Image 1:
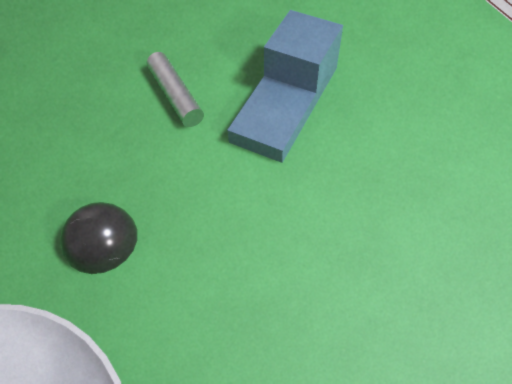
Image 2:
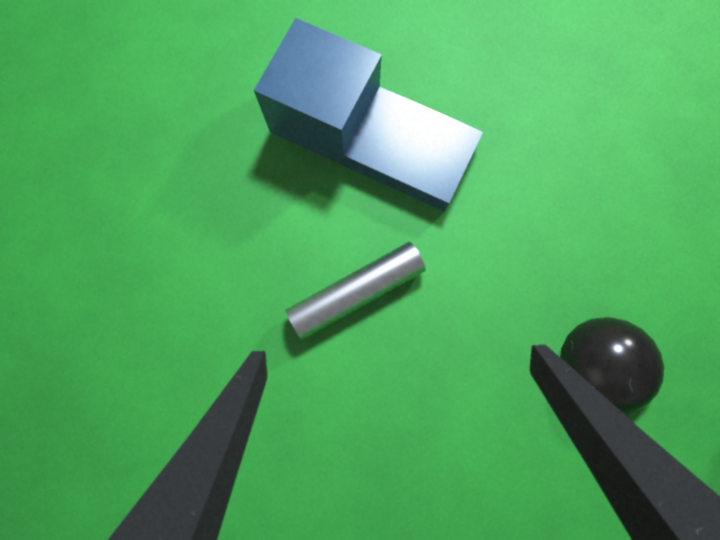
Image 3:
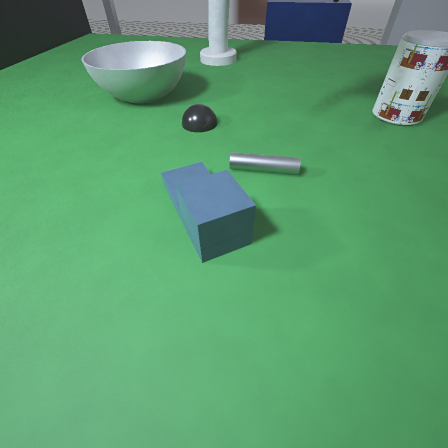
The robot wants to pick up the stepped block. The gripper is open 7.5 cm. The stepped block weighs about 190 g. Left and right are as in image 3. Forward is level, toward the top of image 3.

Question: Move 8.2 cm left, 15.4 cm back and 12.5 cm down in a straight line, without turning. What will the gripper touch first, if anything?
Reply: The stepped block
